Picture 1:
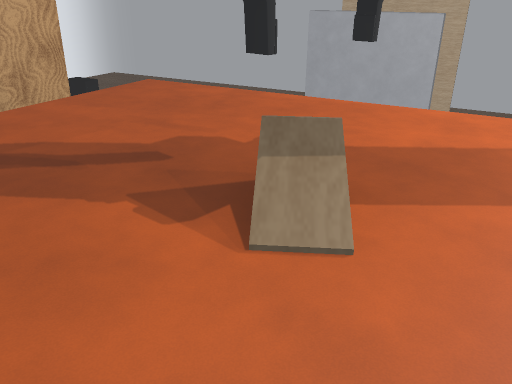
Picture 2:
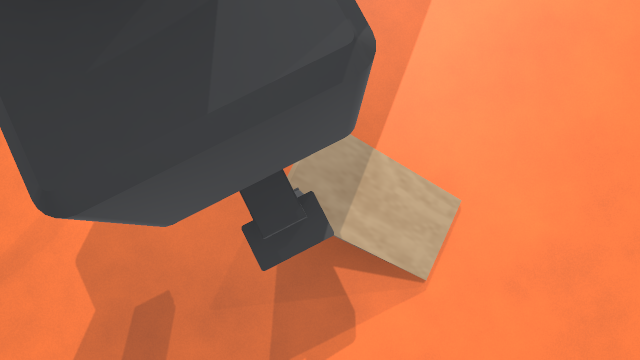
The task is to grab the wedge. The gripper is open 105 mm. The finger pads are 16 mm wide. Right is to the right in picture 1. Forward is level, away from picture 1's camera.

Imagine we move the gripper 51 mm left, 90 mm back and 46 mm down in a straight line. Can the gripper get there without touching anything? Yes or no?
No
